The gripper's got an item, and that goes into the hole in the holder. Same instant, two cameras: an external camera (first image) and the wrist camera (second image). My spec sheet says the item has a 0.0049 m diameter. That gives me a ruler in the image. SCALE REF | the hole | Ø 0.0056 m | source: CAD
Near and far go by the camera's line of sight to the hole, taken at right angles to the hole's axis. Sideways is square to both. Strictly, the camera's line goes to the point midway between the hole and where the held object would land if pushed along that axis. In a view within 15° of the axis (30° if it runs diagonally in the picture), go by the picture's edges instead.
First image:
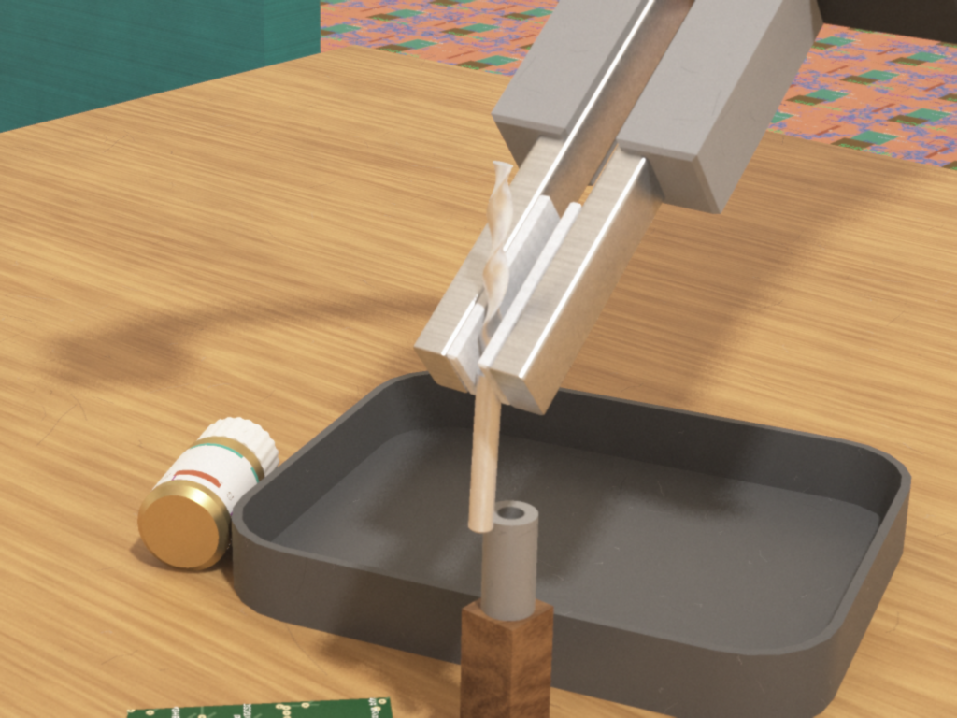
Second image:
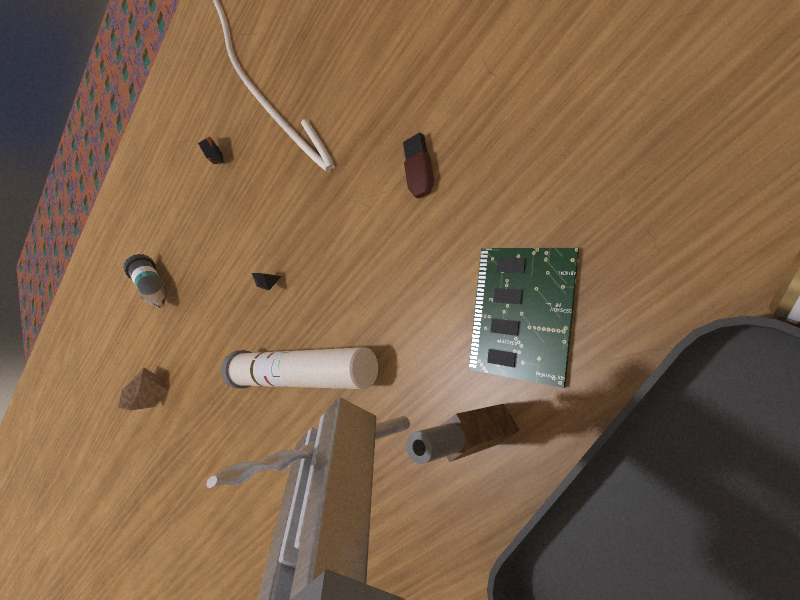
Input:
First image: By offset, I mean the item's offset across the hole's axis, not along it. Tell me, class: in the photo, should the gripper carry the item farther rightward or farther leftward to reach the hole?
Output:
It should carry it farther rightward.
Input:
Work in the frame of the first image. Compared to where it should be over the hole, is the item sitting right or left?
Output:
left
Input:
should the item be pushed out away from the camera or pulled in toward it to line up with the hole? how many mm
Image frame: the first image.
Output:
pushed out away from the camera, 8 mm
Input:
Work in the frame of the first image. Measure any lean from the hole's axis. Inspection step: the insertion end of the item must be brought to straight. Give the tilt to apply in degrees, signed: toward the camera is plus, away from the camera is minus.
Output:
-3°
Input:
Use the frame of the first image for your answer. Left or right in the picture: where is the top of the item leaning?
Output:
Right
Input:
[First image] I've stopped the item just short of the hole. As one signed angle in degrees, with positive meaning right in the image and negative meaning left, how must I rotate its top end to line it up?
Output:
-2°
